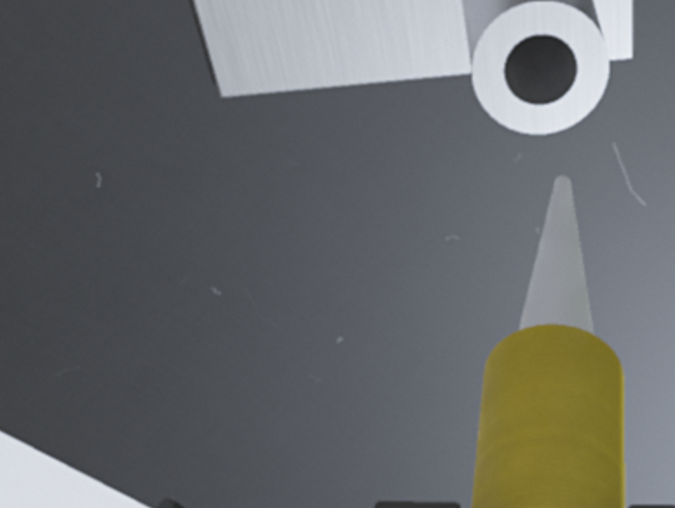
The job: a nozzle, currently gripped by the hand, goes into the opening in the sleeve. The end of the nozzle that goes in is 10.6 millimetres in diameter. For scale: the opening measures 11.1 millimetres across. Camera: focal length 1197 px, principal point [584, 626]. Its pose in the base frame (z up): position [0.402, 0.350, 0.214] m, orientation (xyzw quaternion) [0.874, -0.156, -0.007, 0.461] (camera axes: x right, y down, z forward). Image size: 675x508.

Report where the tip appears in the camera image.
[562, 182]
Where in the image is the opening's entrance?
[540, 70]
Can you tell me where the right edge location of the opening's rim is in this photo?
[577, 61]
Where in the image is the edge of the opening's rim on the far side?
[547, 104]
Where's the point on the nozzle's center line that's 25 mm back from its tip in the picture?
[557, 301]
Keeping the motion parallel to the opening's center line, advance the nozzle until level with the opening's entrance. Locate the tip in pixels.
[541, 77]
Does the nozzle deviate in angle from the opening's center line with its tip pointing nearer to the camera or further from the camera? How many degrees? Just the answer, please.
2° further
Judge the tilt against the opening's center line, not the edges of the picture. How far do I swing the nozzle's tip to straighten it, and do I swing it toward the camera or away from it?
2°, toward the camera
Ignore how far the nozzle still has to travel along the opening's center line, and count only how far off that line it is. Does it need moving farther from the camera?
No.
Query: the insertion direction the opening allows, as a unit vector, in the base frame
[0.00, 0.00, -1.00]
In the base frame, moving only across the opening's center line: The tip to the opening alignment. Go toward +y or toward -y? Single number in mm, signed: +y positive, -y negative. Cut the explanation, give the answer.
1.1
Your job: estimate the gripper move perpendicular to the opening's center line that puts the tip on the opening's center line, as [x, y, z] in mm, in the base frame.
[0.3, 1.1, 0.0]
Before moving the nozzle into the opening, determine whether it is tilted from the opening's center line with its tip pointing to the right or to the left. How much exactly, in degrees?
8° right
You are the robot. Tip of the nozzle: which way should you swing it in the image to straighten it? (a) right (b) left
b
